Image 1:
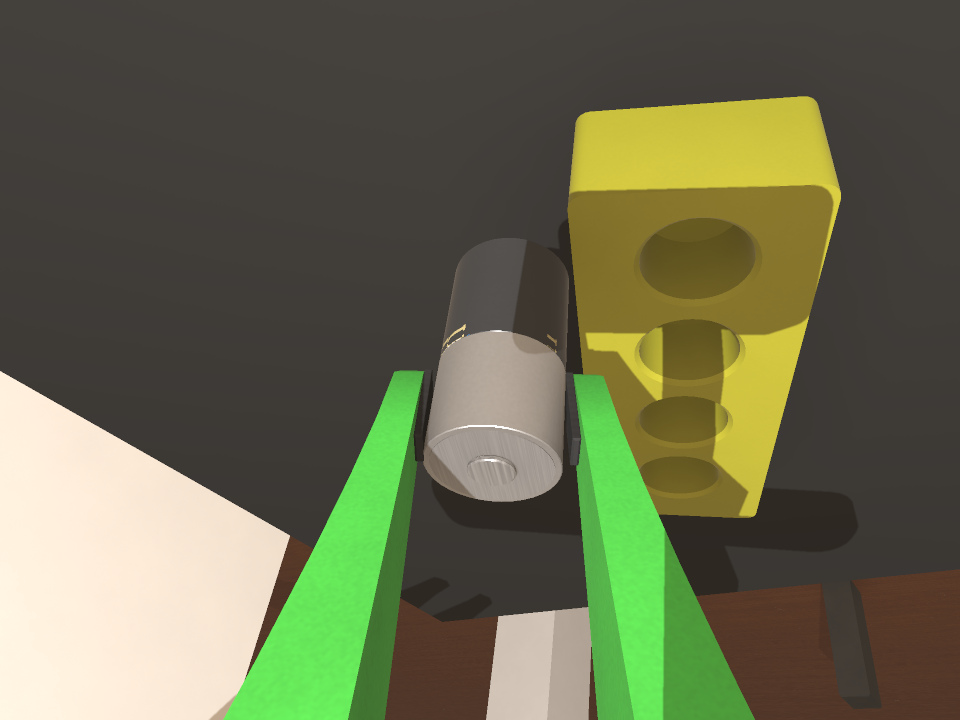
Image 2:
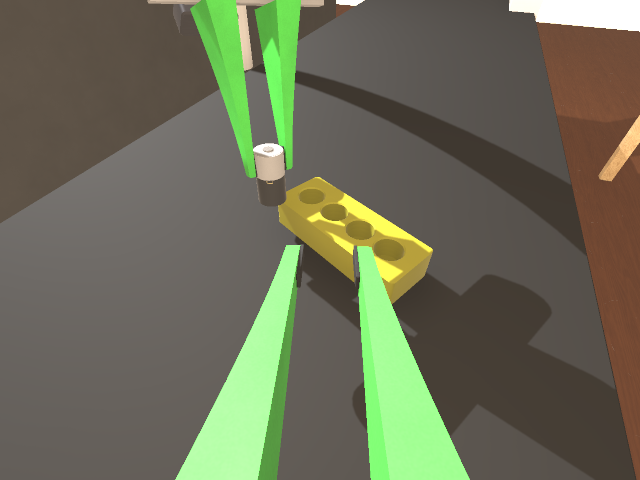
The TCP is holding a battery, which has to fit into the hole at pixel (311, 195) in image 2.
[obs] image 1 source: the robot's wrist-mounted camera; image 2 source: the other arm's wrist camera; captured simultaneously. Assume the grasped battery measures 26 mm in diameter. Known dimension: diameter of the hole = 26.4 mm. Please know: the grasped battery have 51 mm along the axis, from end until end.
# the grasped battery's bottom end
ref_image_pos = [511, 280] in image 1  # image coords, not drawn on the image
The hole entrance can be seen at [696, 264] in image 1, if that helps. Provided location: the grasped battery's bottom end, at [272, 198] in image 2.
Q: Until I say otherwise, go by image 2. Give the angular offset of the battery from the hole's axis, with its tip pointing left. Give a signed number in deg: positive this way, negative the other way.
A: 0
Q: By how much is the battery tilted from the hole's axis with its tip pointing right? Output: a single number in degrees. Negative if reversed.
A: 0
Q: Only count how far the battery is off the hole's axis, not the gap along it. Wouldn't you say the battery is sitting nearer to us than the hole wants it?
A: Yes
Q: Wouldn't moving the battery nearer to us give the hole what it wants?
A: No
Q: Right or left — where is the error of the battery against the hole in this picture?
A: Left
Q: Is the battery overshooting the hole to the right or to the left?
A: left
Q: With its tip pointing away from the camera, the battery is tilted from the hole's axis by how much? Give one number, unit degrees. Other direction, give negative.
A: -3
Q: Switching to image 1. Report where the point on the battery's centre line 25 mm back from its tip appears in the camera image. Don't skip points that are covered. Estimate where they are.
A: [502, 364]
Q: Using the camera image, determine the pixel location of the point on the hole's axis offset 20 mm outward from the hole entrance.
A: [700, 329]
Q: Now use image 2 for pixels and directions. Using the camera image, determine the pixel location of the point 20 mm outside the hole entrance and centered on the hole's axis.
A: [311, 178]
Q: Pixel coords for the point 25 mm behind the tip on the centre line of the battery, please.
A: [270, 175]
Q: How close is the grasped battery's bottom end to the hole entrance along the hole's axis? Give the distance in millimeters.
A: 11.9 mm
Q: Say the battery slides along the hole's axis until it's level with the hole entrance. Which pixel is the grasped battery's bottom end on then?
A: [273, 208]
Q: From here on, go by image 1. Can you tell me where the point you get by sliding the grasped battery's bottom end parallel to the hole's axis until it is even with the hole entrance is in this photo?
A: [517, 244]
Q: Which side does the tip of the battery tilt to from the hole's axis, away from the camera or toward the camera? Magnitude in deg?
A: away, 2°
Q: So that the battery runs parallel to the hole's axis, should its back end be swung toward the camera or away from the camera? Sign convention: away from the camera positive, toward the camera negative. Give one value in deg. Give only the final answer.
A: +2
